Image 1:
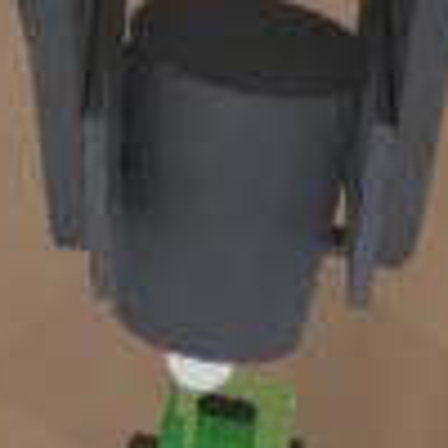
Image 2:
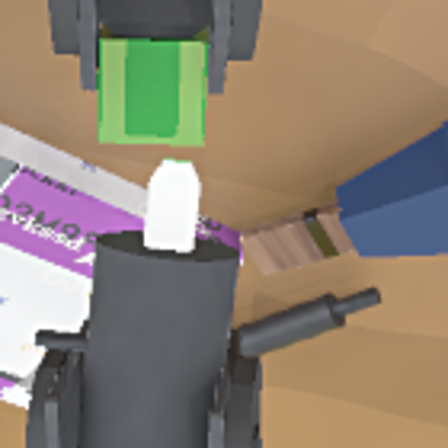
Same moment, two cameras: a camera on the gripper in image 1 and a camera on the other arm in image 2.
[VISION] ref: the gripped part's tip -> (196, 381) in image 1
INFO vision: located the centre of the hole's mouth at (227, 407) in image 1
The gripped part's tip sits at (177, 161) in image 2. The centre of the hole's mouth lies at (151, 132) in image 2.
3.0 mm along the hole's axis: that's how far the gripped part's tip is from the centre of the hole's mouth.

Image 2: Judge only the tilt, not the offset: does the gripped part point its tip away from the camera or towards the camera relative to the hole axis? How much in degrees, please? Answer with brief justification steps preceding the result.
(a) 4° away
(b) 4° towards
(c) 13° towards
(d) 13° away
Tip at (177, 161)
30 mm back along its center line: (149, 410)
If it were straight, that would be at (167, 402)
The difference has a component of 9.6 px towards the camera
At about 4.53 px/mm, that's 9.6 / 4.53 = 2.1 mm
Its rear end leans asin(2.1 / 30) = 4° that way, so its tip points away from the camera
Answer: a
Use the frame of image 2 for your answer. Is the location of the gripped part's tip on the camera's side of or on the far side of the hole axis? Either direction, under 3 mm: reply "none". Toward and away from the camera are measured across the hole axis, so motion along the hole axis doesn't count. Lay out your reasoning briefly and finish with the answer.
Image 2: tip at (177, 161), hole at (151, 132)
Image 1: tip at (196, 381), hole at (227, 407)
Let g be the gap along the axis, d the offset away from image 2's camera, and s the offset to the right in image 2
s ≈ 2.9 mm
In image 2 it looks 2.9 mm out along the axis: 0.95 g - 0.3 d = 2.9
In image 1 it looks 2.0 mm out along the axis: 0.6 g + 0.79 d + 0.09 s = 2.0
Solving: g = 3.0 mm, d = -0.1 mm
Answer: none
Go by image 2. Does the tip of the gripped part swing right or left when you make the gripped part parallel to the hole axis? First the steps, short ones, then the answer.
Tip at (177, 161)
30 mm back along its center line: (149, 410)
If it were straight, that would be at (167, 402)
The difference has a component of 17.6 px left
At about 8.54 px/mm, that's 17.6 / 8.54 = 2.1 mm
Its rear end leans asin(2.1 / 30) = 4° that way, so its tip points right
Answer: left
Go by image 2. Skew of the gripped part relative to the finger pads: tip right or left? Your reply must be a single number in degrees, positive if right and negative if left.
5
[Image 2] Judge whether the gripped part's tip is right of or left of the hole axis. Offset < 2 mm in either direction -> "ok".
right
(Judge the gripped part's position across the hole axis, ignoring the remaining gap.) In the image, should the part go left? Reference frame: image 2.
Yes
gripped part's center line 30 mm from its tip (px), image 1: (235, 146)
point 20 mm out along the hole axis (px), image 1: (242, 252)
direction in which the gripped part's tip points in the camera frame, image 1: [-0.10, 0.45, 0.89]
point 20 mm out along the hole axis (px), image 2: (145, 302)
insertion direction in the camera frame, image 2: [0.03, -0.91, -0.41]
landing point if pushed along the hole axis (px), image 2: (178, 134)
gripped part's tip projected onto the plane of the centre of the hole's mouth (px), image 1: (195, 402)
